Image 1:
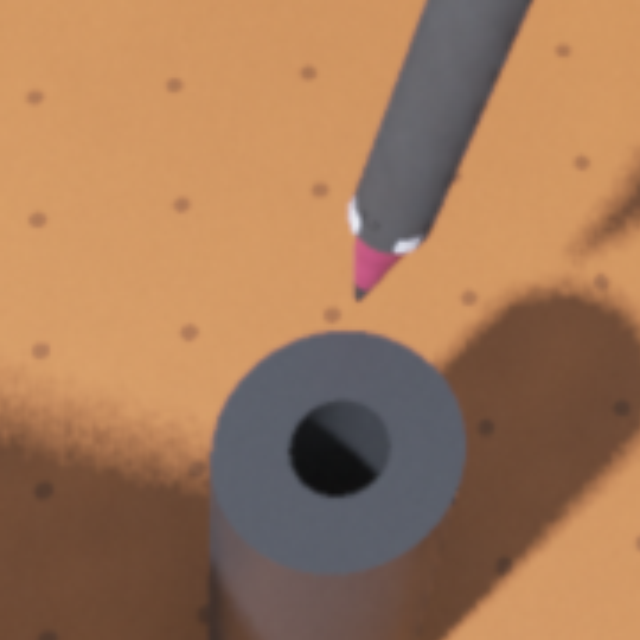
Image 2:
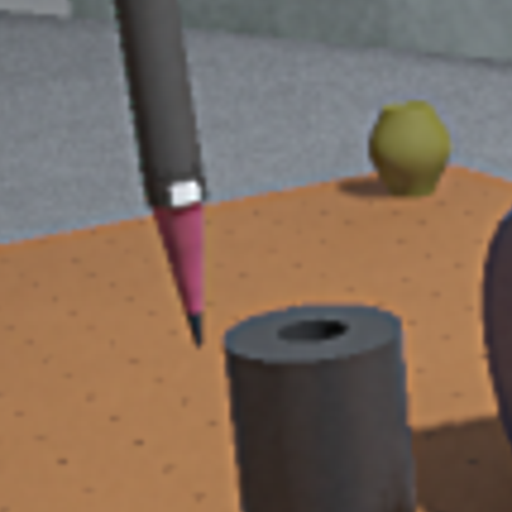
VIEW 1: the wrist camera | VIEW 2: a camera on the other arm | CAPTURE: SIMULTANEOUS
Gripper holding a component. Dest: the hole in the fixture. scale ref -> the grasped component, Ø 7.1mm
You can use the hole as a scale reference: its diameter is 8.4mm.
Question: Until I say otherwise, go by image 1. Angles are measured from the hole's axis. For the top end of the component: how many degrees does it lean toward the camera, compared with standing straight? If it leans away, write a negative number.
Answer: -2°

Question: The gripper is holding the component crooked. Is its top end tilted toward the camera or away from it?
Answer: away

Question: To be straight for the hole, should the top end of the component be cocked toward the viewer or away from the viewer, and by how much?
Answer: Toward the viewer, 2°

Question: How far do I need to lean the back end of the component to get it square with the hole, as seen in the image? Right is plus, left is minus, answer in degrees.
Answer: -6°

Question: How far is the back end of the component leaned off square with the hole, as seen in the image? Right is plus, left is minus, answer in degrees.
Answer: 6°

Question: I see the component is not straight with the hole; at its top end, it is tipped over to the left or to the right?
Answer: It is tipped to the right.

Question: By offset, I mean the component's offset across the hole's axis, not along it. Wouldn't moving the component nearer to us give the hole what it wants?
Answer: Yes

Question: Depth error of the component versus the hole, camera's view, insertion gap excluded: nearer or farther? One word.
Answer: farther

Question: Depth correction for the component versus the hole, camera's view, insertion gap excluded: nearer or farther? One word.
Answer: nearer
